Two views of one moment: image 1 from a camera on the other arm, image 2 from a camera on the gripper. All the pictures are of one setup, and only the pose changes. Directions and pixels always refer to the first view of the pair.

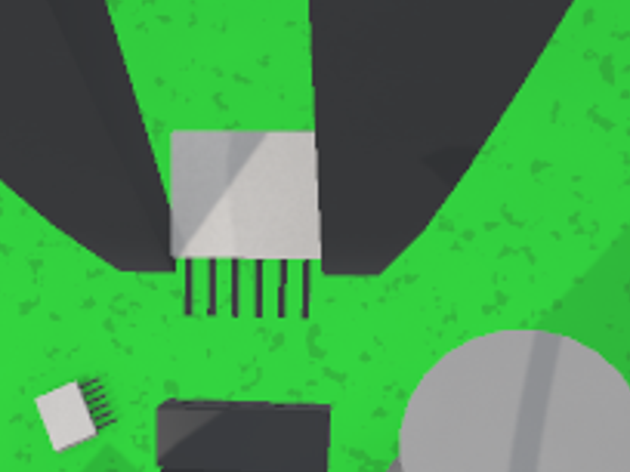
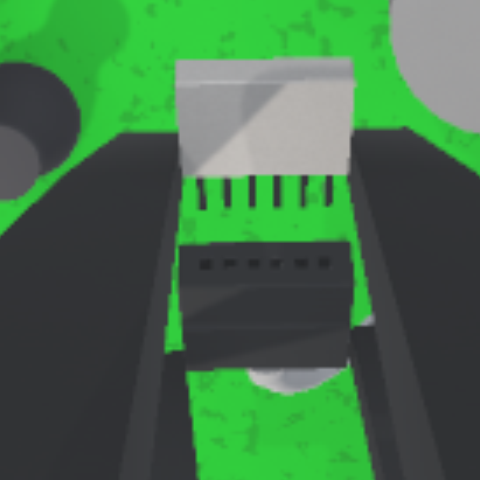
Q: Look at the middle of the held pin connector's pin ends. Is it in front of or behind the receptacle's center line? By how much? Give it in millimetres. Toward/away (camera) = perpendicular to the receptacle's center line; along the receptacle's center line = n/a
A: 0 mm
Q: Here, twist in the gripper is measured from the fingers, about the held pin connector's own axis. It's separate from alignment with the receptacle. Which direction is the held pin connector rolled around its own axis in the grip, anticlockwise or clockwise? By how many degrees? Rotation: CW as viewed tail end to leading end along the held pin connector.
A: 0°
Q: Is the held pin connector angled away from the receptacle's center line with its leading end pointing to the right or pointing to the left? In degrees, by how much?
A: 0°
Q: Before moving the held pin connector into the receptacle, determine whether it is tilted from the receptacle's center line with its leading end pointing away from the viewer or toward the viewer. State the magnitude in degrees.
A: 0°
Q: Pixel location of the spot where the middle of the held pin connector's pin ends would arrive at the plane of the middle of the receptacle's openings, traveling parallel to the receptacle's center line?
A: (244, 404)

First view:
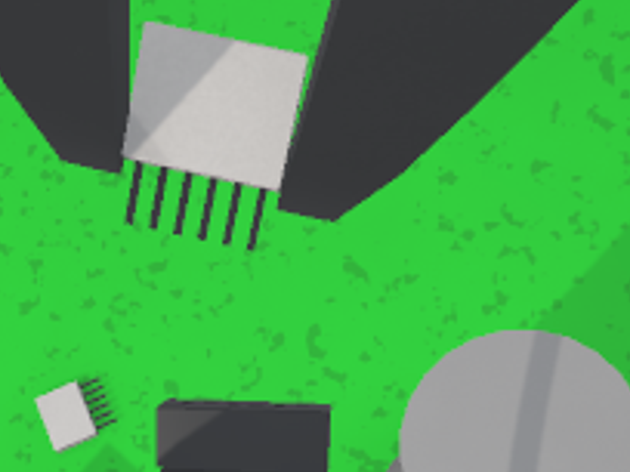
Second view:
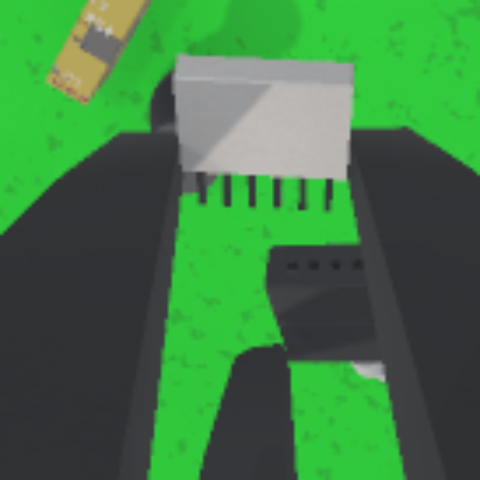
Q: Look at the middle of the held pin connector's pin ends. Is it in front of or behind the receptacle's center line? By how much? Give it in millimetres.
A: In front, 6 mm
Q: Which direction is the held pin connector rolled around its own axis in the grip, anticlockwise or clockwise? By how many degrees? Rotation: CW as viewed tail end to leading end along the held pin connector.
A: Clockwise, 6°
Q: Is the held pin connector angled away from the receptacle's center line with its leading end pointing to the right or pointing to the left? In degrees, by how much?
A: Left, 11°
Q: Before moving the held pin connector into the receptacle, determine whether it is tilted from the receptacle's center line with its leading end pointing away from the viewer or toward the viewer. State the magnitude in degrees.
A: 0°
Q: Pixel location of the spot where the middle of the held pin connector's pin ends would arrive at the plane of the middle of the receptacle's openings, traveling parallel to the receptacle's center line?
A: (188, 409)
